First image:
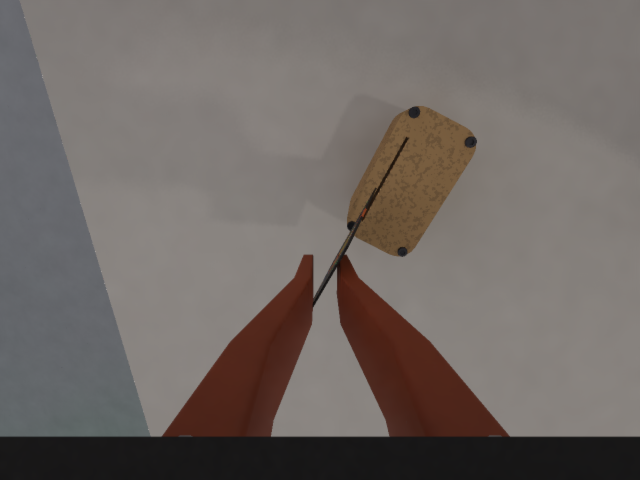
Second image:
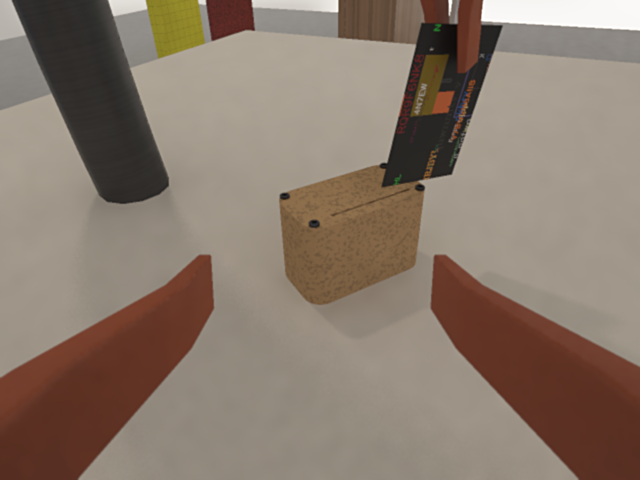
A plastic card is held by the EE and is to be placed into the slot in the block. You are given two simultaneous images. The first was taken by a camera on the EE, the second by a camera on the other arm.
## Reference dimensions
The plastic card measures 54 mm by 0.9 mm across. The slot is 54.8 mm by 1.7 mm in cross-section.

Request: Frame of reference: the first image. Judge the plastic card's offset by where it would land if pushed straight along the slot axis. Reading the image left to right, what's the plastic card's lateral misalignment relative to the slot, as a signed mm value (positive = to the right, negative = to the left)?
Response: -16.2 mm
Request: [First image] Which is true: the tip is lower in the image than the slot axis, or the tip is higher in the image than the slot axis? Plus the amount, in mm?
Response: 26.4 mm lower
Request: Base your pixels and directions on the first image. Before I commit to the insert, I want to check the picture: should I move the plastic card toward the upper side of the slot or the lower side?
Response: Move it toward the upper side in the picture.
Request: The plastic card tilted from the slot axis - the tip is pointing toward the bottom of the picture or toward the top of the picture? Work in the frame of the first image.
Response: up
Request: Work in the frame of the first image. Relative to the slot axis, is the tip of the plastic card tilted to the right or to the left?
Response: right
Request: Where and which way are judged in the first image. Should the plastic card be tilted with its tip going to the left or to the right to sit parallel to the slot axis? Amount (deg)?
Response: 8° left
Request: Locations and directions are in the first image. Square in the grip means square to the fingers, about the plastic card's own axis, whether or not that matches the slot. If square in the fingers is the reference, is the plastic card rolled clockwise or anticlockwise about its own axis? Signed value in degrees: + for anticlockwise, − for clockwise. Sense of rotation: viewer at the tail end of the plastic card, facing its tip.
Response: -26
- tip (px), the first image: [353, 226]
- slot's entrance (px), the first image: [383, 181]
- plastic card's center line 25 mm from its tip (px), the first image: [345, 241]
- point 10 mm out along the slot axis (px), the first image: [384, 183]
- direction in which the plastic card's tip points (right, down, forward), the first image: [0.26, -0.36, 0.89]
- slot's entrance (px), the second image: [372, 201]
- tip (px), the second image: [418, 180]
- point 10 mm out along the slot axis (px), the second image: [372, 186]
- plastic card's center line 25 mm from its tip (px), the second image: [429, 141]
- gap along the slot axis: 5.6 mm
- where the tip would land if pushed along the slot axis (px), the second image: [417, 189]
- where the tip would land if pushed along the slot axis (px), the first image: [354, 224]
